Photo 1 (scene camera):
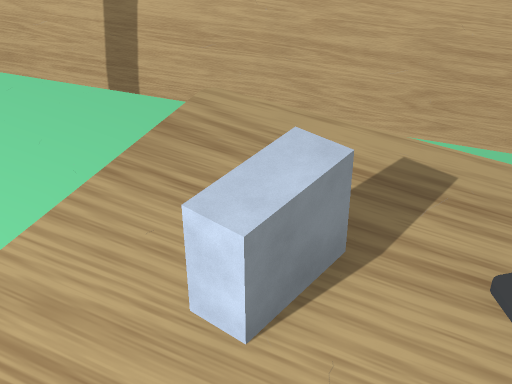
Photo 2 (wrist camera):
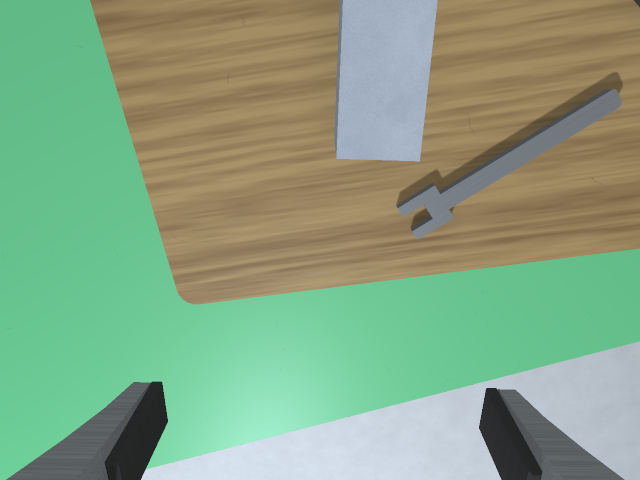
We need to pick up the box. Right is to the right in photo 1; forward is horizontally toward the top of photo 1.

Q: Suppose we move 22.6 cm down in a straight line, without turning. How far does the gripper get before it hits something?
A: All the way
